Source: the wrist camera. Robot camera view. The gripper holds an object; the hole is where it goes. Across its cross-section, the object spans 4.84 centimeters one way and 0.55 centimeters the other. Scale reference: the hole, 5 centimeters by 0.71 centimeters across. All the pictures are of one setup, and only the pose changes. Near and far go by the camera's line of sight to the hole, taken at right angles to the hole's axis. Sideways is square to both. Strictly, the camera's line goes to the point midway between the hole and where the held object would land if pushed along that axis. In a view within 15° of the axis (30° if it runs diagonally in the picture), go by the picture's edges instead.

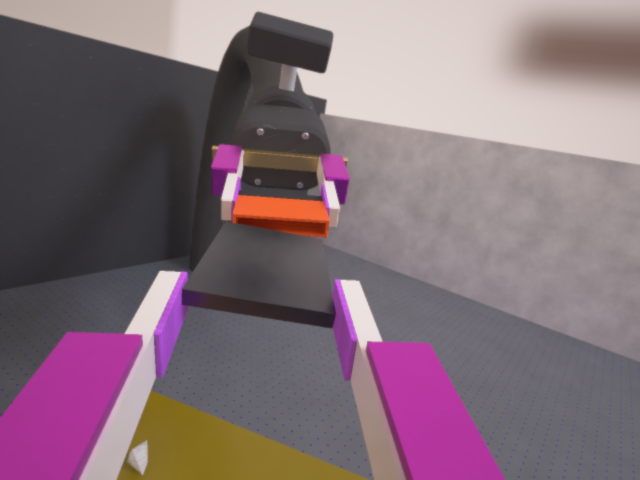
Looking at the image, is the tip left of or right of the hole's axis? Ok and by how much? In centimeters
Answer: left, 0.4 cm
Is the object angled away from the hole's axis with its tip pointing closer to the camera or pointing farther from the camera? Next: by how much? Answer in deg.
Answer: farther, 6 degrees
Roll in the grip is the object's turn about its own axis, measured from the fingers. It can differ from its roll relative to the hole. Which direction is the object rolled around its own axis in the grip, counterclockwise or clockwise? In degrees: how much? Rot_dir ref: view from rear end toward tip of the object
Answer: clockwise, 6 degrees

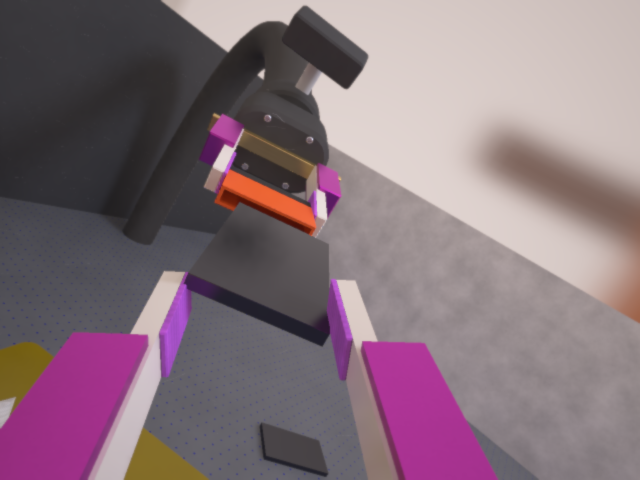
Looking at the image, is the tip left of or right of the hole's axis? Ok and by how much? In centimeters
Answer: right, 0.8 cm
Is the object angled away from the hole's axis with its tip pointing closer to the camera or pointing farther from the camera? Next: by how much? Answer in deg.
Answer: farther, 2 degrees
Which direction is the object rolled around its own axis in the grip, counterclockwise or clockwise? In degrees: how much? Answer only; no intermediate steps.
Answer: clockwise, 20 degrees

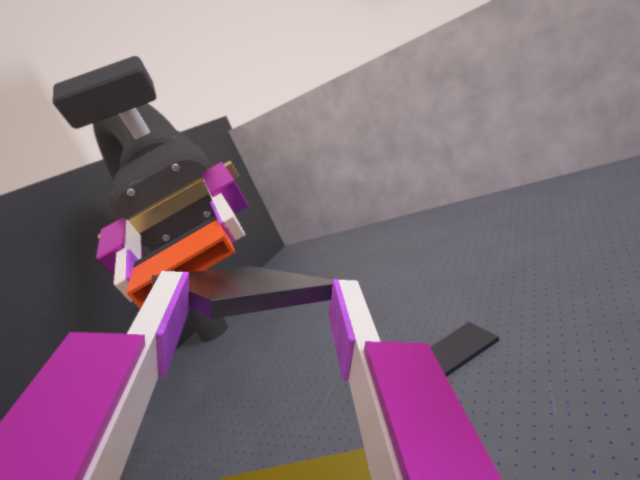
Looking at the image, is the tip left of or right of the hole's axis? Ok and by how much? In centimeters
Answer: right, 1.0 cm
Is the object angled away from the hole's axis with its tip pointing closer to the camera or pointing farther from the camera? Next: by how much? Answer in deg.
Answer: farther, 15 degrees
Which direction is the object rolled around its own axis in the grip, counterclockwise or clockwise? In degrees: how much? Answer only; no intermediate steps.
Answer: counterclockwise, 6 degrees

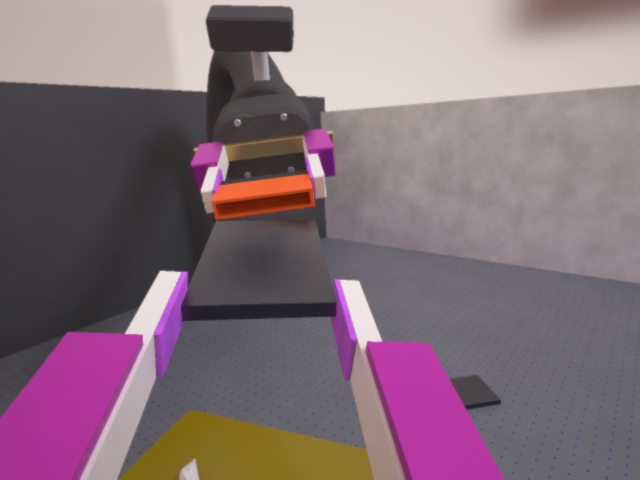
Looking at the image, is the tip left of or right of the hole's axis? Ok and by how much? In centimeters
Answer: right, 0.2 cm
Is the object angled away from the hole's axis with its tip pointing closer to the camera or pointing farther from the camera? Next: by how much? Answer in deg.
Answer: 0 degrees
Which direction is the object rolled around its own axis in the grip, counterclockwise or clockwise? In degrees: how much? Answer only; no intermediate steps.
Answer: counterclockwise, 5 degrees

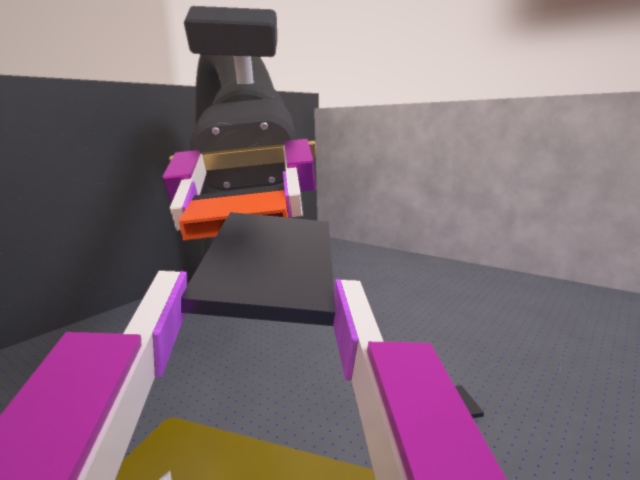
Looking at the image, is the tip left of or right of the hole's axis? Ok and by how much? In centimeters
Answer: right, 2.2 cm
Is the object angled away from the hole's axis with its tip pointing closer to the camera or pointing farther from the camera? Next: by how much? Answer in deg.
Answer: closer, 1 degree
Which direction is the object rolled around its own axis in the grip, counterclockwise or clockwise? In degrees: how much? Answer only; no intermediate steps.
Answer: 0 degrees

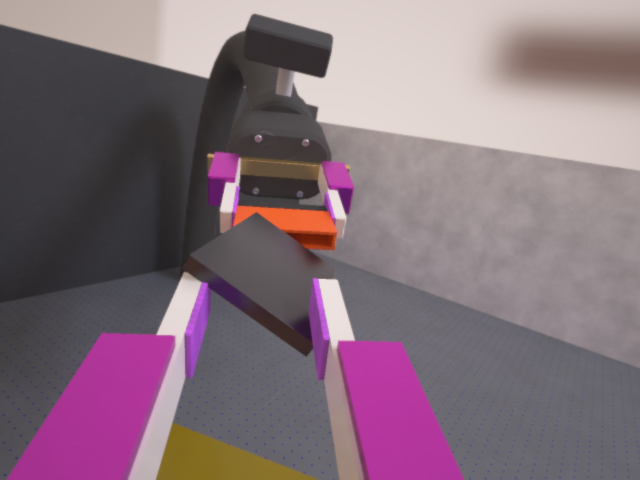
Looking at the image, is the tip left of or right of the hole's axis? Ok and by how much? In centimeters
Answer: right, 0.3 cm
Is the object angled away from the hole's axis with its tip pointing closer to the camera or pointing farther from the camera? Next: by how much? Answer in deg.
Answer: farther, 11 degrees
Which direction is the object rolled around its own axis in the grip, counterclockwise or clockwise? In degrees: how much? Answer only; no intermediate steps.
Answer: clockwise, 30 degrees

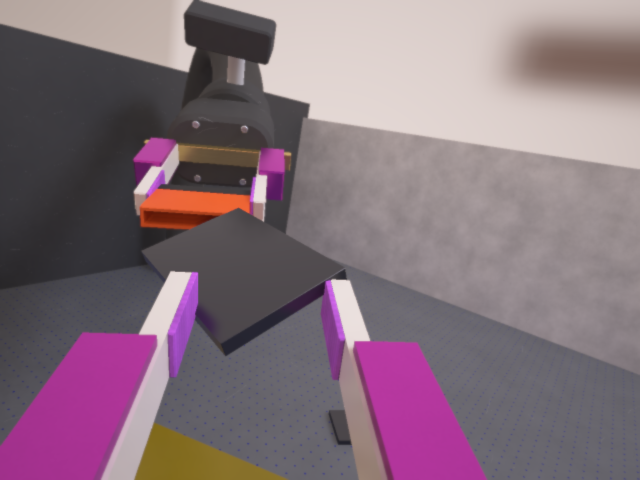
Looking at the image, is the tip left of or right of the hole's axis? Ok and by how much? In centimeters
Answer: right, 0.3 cm
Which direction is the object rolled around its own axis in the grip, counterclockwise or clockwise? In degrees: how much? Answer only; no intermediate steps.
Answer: counterclockwise, 19 degrees
